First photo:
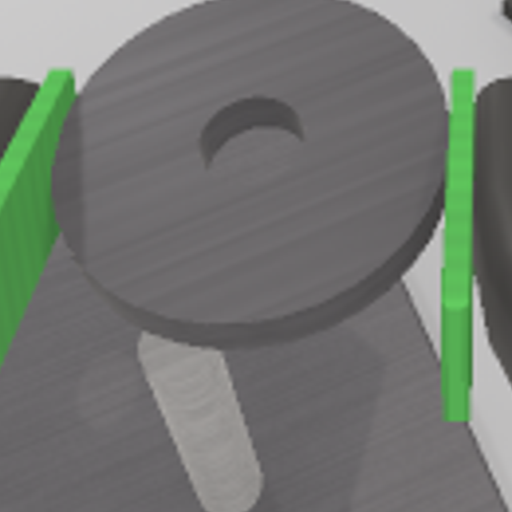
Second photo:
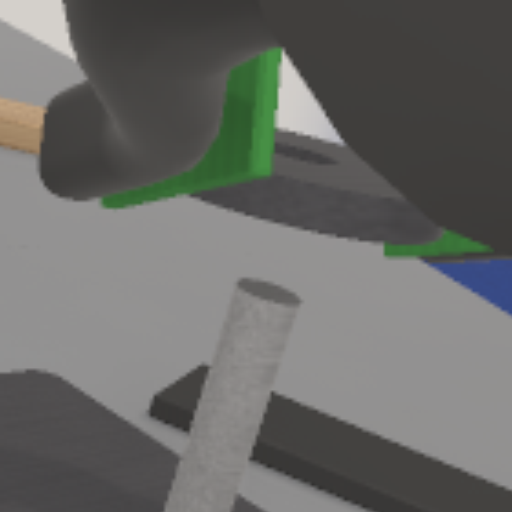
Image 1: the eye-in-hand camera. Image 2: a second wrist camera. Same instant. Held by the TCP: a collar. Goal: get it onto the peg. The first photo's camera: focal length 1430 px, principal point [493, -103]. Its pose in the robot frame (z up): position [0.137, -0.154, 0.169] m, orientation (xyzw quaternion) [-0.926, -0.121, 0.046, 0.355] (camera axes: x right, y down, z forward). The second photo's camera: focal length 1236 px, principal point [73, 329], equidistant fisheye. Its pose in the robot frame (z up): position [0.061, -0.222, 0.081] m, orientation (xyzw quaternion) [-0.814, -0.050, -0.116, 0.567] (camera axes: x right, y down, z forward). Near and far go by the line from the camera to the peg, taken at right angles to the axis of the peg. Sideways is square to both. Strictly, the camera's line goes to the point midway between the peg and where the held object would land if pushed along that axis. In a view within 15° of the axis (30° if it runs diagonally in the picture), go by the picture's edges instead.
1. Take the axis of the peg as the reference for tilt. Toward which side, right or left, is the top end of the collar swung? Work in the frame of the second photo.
left
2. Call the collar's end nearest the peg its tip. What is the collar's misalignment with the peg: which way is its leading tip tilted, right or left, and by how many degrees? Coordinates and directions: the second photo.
Right, 3 degrees
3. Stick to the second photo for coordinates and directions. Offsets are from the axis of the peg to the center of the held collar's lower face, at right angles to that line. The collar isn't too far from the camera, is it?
Yes, it is.
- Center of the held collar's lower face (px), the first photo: [260, 170]
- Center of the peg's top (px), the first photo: [176, 344]
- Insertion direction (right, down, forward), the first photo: [0.00, 0.67, 0.74]
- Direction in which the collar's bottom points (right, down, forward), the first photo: [0.04, 0.70, 0.72]
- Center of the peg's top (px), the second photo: [268, 291]
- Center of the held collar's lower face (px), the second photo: [287, 194]
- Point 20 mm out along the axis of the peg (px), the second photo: [327, 99]
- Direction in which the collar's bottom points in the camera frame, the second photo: [-0.19, 0.93, 0.31]
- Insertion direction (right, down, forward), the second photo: [-0.25, 0.91, 0.33]
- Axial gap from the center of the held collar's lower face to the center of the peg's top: 7 mm
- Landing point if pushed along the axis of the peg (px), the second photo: [269, 255]
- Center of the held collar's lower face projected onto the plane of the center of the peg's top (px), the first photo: [269, 210]
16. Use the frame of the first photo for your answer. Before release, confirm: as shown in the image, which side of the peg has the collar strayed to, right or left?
Right
